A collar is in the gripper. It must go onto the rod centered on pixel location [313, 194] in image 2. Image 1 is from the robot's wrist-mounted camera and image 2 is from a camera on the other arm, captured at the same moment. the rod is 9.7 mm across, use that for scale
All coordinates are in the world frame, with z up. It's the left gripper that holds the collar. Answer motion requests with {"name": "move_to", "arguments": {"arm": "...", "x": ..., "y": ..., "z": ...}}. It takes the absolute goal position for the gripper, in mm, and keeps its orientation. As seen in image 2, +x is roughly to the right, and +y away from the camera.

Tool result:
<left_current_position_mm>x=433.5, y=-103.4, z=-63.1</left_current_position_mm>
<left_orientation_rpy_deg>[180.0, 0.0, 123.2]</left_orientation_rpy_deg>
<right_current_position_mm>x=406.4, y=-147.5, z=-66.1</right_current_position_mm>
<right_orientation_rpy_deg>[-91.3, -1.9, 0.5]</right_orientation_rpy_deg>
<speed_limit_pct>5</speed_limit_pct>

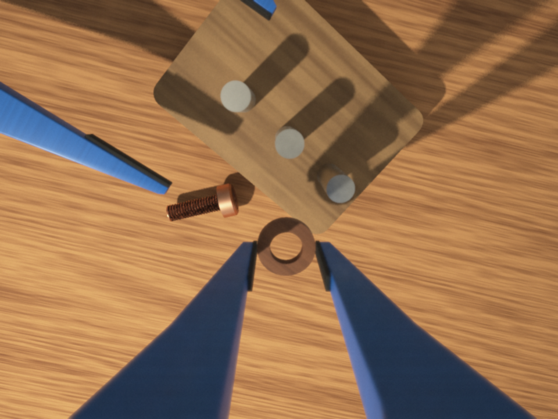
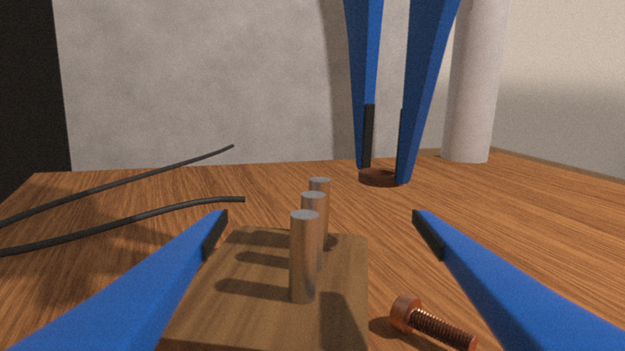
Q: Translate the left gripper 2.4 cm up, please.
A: {"name": "move_to", "arguments": {"arm": "left", "x": 433.5, "y": -103.4, "z": -39.1}}
